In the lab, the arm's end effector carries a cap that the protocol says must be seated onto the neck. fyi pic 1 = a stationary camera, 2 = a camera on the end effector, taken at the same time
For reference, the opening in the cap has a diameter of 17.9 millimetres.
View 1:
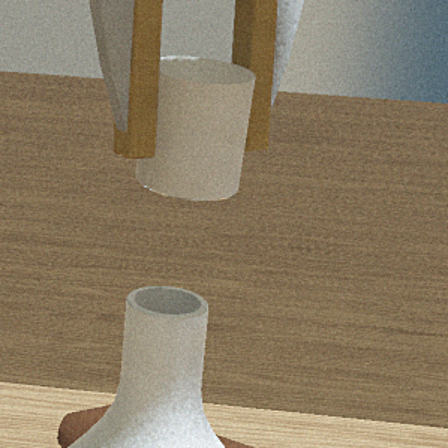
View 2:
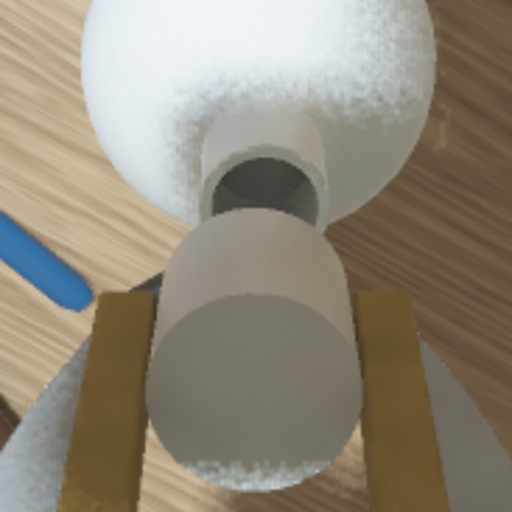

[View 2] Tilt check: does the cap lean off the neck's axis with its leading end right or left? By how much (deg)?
1° right
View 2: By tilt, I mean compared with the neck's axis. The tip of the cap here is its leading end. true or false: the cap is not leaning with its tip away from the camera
false
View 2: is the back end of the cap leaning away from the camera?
no
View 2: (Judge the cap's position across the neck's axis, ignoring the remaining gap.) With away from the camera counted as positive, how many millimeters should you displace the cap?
0.8 mm
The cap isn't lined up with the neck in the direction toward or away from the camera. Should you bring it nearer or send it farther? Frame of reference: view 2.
Farther
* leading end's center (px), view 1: (186, 182)
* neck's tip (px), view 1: (167, 300)
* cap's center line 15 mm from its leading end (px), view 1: (196, 111)
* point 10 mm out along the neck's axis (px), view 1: (171, 255)
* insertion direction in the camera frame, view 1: [-0.05, 0.97, 0.24]
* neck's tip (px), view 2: (264, 208)
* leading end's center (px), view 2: (254, 295)
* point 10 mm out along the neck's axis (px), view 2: (266, 241)
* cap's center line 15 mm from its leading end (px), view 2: (254, 354)
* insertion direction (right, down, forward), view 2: [-0.01, -0.35, 0.94]
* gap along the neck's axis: 25.7 mm
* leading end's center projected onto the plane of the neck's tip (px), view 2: (252, 203)
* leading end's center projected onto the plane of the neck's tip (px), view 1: (176, 301)
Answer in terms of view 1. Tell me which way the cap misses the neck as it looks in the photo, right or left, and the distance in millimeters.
Right, 1.8 millimeters
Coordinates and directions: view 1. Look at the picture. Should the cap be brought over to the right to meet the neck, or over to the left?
left
